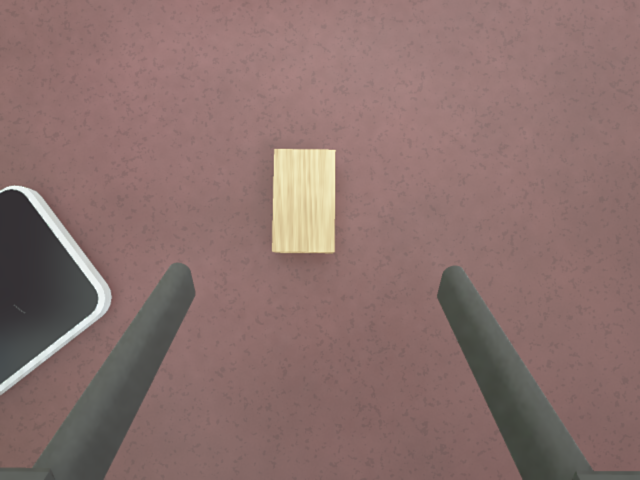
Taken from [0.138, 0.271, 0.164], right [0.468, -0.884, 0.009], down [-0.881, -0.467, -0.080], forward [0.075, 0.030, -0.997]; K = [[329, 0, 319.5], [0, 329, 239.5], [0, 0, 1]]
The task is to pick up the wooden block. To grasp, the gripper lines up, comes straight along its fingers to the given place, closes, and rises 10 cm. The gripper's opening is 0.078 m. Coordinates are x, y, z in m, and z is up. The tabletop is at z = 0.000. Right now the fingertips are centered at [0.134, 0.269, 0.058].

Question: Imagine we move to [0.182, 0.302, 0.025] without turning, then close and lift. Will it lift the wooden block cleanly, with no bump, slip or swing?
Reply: No.

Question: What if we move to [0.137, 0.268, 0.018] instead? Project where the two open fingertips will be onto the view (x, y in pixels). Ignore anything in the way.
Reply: [234, 270] and [410, 272]

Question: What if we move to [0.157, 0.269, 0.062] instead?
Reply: [226, 215] and [474, 217]

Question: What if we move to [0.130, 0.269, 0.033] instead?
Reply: [212, 286] and [410, 287]
